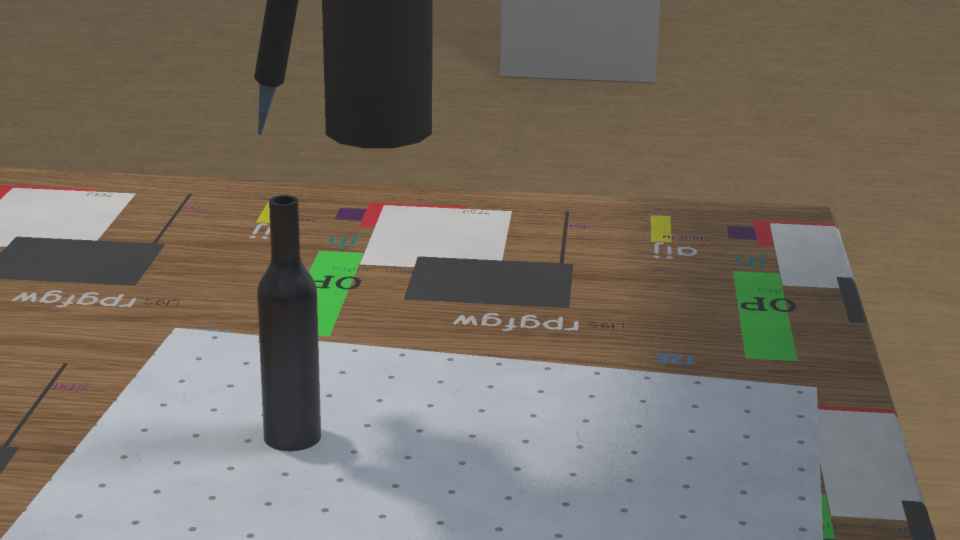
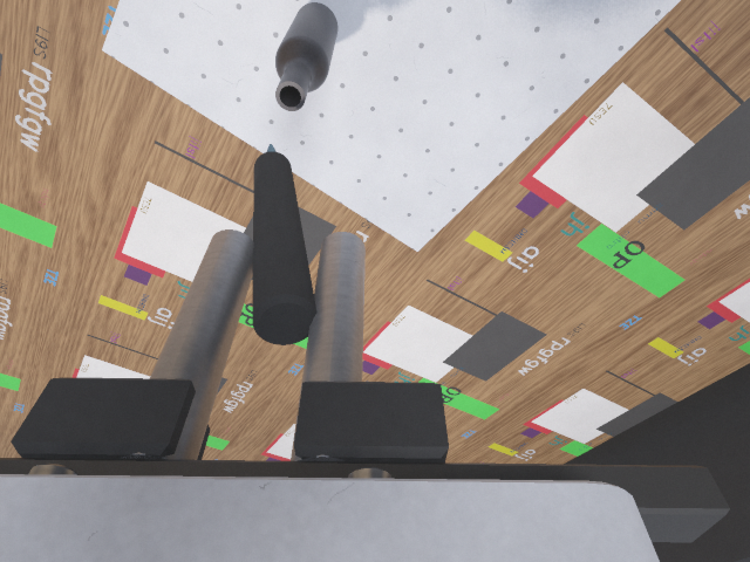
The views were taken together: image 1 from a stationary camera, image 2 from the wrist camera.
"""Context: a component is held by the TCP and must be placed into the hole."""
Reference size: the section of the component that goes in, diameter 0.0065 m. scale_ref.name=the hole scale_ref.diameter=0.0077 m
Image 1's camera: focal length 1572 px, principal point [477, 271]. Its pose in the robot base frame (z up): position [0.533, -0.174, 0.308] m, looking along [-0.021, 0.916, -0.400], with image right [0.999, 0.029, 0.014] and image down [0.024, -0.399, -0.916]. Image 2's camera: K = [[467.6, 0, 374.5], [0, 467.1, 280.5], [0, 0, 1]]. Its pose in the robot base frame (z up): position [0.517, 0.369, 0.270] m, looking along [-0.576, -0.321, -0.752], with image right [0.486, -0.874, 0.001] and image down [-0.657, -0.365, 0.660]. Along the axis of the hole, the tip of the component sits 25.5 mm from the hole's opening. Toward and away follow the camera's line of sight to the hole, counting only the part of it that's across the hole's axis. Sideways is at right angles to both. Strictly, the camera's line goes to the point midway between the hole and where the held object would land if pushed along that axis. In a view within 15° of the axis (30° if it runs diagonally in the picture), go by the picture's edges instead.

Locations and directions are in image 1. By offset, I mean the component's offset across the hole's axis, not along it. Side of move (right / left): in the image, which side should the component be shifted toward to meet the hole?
Right
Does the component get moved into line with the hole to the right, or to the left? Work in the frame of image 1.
right
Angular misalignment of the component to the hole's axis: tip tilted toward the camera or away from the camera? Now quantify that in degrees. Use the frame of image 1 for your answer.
Away, 9 deg
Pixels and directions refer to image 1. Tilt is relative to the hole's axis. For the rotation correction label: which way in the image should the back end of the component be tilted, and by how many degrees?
Left, 11°
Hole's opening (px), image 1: [283, 200]
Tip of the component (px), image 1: [259, 134]
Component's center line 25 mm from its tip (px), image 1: [270, 71]
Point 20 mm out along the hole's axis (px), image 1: [281, 148]
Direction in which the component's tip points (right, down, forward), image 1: [-0.22, 0.84, 0.50]
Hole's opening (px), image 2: [290, 96]
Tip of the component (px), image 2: [270, 145]
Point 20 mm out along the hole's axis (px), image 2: [282, 118]
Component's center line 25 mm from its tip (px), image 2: [273, 172]
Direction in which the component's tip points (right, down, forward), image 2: [-0.21, -0.55, 0.81]
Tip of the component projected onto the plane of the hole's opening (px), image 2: [282, 115]
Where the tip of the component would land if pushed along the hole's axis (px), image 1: [262, 199]
